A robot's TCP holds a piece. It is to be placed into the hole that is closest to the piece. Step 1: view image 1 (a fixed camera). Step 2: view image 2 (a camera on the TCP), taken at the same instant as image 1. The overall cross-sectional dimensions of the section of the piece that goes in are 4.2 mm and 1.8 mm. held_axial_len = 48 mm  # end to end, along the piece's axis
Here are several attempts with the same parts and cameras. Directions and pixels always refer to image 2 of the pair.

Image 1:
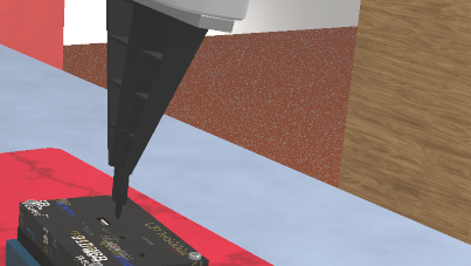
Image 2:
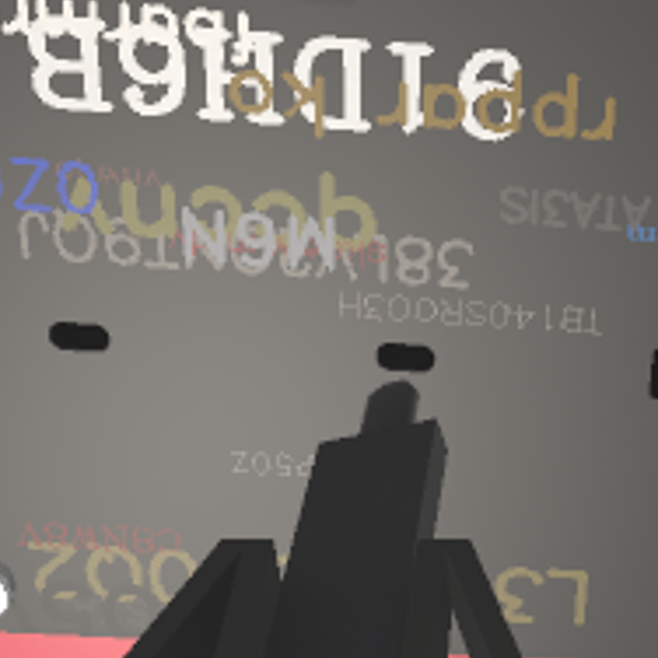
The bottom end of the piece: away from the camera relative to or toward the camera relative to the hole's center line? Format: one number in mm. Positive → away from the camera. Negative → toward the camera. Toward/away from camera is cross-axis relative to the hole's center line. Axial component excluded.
-3.4
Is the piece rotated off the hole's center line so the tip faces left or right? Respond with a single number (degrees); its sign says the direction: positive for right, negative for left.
2
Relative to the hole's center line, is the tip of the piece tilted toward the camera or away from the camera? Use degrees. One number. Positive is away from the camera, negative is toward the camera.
-2
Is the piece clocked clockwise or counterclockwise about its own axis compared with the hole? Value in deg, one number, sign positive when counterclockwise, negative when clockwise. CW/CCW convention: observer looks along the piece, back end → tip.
18
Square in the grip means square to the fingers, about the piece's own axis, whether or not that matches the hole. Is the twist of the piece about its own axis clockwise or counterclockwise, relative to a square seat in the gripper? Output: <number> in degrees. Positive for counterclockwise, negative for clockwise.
13
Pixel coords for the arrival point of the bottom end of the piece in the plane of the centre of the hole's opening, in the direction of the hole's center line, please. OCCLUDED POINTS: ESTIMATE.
(405, 321)
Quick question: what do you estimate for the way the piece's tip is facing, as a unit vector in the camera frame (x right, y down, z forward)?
[-0.01, -0.62, 0.79]

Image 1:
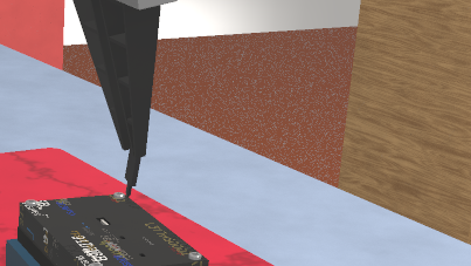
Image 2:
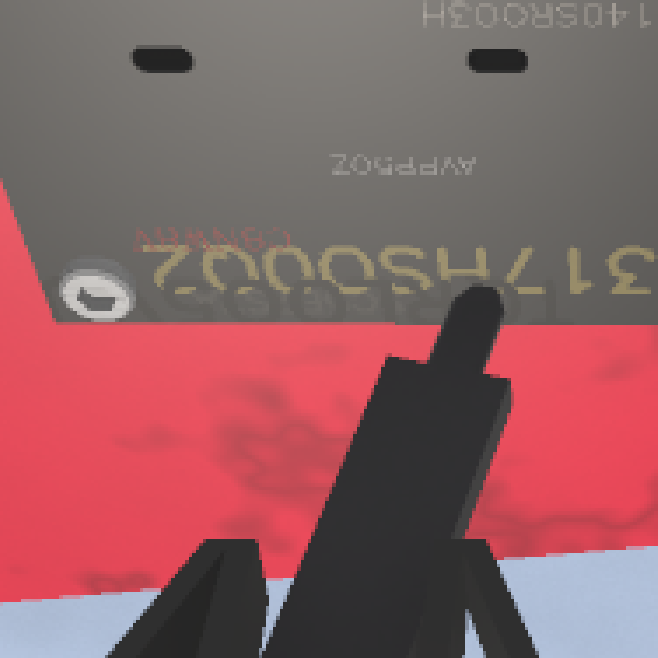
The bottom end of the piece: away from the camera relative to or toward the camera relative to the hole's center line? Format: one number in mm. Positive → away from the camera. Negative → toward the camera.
1.9
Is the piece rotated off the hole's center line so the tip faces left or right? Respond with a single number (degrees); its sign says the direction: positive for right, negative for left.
14
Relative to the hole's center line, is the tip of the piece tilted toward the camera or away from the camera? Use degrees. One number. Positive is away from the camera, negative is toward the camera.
-2
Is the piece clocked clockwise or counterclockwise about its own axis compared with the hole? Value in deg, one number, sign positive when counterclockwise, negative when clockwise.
0
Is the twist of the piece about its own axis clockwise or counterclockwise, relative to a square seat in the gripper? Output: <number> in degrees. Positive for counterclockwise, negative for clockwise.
0
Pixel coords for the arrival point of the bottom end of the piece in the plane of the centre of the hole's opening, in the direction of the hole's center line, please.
(499, 80)
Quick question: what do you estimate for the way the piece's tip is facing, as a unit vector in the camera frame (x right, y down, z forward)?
[0.23, -0.82, 0.52]

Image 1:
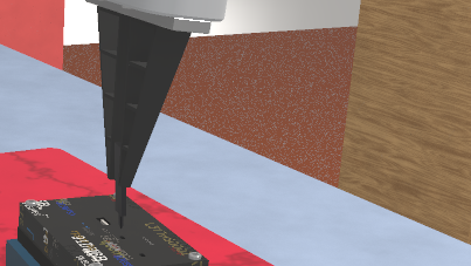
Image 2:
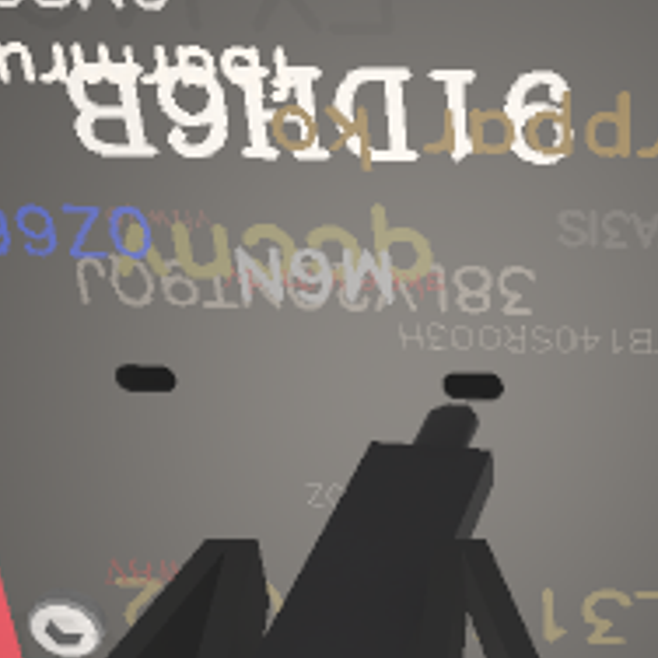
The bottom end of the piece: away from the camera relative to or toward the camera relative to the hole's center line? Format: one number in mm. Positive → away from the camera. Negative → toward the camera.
-1.2
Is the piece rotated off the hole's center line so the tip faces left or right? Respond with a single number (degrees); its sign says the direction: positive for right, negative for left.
6
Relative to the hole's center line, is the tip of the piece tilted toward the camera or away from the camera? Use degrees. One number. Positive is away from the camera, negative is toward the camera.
4
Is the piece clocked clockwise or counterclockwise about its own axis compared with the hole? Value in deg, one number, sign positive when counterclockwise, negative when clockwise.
0
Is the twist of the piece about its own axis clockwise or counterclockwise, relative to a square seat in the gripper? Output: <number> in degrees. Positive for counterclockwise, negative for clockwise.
0
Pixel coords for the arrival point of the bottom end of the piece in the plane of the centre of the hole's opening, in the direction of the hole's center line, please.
(466, 371)
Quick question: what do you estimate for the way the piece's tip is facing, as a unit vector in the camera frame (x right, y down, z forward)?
[0.12, -0.56, 0.82]

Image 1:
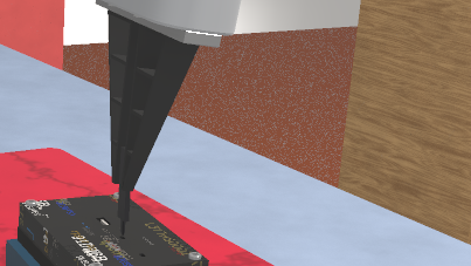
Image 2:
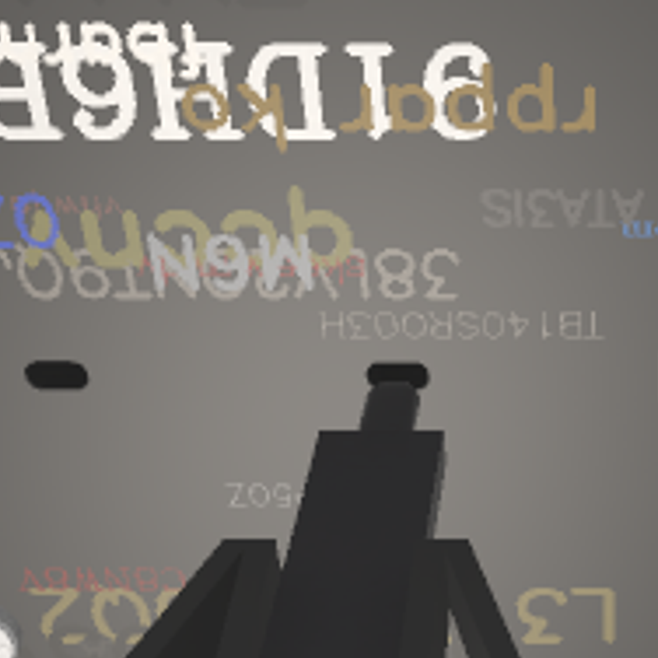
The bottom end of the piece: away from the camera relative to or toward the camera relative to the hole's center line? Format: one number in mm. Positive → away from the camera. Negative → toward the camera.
0.0
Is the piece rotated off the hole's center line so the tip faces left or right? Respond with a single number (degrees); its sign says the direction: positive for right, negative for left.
0
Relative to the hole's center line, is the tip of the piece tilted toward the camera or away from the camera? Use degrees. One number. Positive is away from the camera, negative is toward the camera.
0
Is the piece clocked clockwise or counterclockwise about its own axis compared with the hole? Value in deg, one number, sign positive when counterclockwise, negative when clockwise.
0
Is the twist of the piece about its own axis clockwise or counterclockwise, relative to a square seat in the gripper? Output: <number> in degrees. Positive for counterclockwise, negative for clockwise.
0
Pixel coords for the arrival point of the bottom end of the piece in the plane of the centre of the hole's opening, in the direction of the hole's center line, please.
(398, 376)
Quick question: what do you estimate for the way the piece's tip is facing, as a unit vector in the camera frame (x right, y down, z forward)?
[-0.01, -0.62, 0.79]

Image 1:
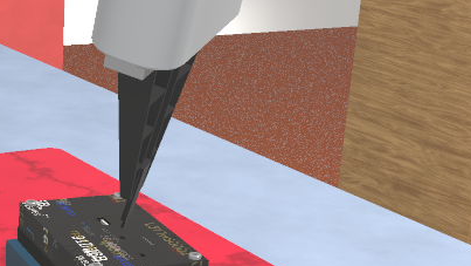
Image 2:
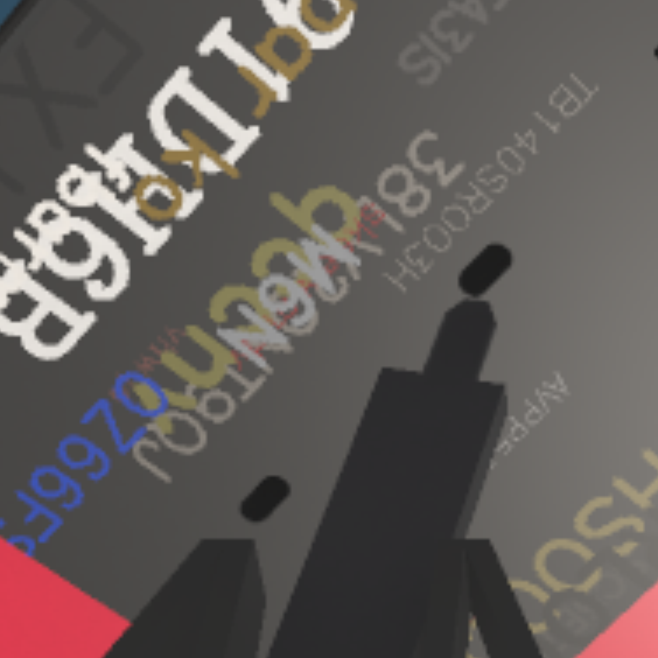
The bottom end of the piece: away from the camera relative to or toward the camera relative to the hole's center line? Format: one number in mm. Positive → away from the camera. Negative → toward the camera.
0.1
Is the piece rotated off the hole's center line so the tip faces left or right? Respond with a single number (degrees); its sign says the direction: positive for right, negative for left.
21
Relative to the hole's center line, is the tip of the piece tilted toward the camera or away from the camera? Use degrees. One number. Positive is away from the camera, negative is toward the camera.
-20
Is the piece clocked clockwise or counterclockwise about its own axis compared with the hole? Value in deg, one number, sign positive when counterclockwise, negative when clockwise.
-45
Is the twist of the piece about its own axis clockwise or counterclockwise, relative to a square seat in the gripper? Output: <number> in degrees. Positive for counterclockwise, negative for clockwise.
1
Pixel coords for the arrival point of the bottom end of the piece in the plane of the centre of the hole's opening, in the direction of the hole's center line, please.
(471, 272)
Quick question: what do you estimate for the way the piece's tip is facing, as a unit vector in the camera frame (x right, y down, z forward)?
[0.20, -0.80, 0.57]

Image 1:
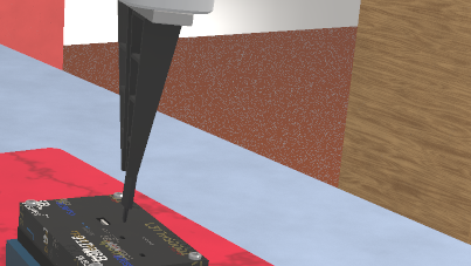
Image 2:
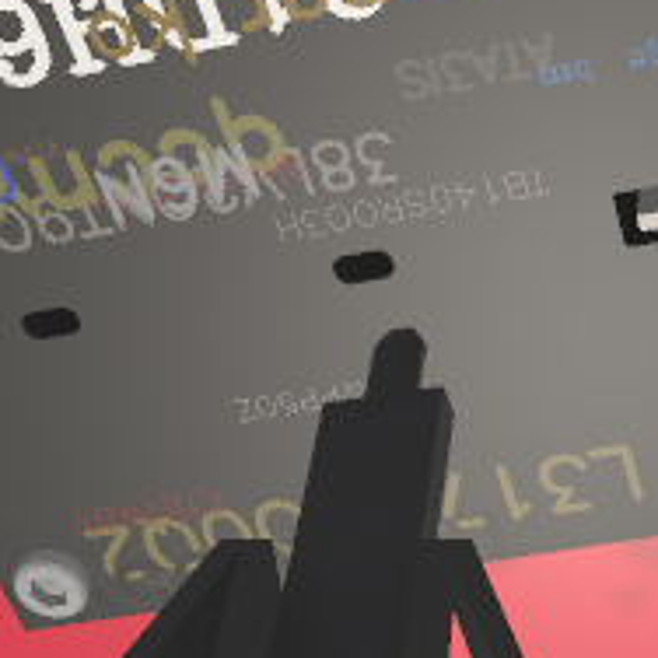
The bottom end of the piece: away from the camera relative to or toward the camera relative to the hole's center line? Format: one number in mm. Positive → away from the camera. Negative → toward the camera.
0.0
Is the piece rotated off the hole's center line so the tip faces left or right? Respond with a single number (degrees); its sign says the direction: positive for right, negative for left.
-3
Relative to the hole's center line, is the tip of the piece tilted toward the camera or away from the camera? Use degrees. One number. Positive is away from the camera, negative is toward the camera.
-5
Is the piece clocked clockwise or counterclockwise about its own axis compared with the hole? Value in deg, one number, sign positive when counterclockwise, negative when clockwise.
-1
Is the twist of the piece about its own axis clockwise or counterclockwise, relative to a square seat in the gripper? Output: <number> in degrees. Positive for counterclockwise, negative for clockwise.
12
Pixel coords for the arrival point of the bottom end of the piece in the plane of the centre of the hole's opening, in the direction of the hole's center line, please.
(415, 283)
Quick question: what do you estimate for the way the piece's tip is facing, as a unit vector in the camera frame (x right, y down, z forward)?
[0.02, -0.74, 0.67]
